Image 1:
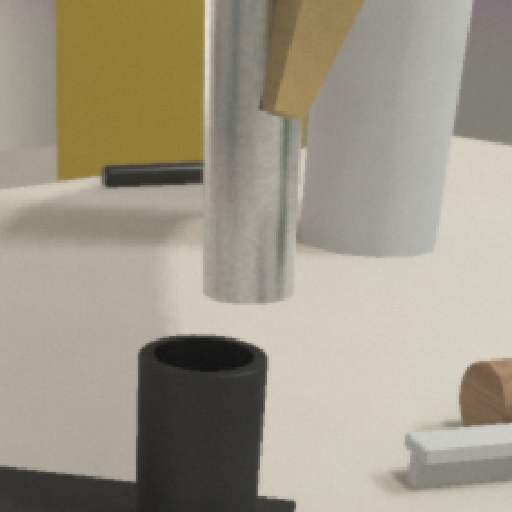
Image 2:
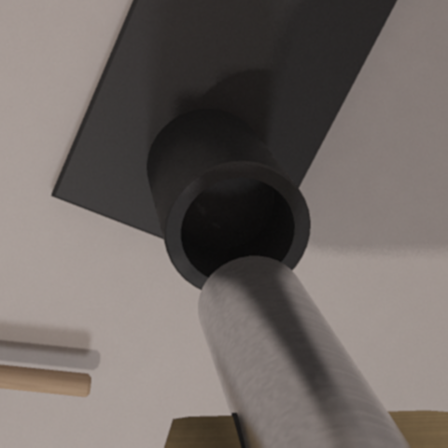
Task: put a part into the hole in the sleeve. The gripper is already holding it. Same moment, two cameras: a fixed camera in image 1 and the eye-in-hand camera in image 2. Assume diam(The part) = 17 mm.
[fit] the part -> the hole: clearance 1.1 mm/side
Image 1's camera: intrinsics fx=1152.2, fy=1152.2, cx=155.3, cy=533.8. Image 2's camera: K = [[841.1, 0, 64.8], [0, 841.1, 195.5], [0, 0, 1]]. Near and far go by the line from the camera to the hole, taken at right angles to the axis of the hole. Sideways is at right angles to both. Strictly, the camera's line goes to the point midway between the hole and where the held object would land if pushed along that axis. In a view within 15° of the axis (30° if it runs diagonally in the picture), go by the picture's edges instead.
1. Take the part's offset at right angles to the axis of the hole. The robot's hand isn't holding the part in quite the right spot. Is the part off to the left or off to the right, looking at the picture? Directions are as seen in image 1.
It's off to the right.
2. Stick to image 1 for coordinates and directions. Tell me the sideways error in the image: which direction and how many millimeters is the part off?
Right, 7.6 mm
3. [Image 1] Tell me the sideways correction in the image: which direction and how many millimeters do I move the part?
Left, 7.6 mm
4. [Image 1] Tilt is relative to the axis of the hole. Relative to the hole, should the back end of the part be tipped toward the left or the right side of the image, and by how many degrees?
Toward the right side, 2 degrees
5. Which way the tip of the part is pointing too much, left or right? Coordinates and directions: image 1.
It points too much to the right.
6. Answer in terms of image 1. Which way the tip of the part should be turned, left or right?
It should be turned to the left.
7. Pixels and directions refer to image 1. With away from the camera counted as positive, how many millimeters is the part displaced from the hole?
2.6 mm
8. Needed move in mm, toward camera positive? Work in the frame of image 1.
2.6 mm
